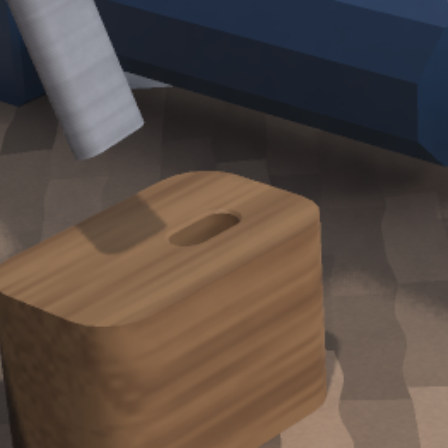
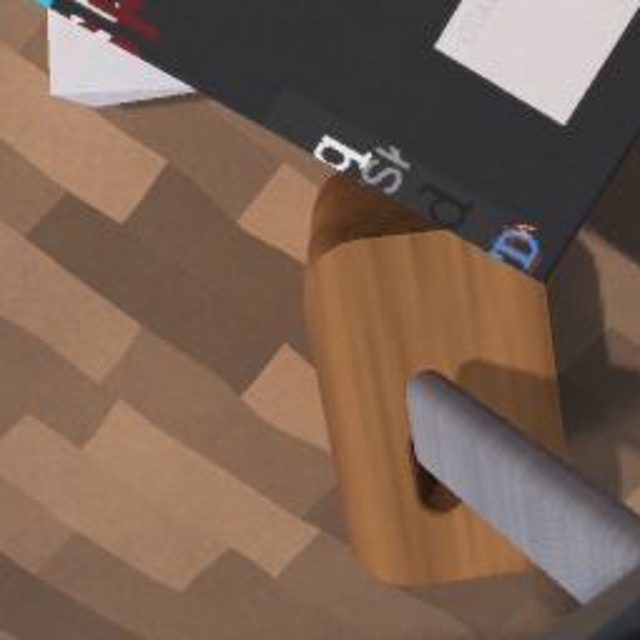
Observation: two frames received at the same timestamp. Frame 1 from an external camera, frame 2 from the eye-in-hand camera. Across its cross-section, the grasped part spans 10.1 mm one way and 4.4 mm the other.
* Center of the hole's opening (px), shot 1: [203, 227]
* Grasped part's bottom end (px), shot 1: [109, 140]
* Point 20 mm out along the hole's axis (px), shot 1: [192, 74]
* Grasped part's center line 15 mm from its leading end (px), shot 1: [58, 20]
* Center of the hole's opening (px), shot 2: [438, 470]
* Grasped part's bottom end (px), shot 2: [432, 420]
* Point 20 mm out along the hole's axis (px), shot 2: [442, 560]
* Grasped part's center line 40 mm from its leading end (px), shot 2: [595, 548]
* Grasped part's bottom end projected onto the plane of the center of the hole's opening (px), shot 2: [429, 355]
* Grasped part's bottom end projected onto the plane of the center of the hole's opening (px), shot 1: [121, 265]
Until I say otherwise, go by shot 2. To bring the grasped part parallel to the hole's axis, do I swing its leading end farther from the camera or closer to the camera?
Closer
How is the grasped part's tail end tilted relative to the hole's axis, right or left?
Right
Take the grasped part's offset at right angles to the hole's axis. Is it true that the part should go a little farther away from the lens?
Yes
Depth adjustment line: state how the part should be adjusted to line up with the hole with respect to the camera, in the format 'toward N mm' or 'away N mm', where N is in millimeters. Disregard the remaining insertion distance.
away 13 mm
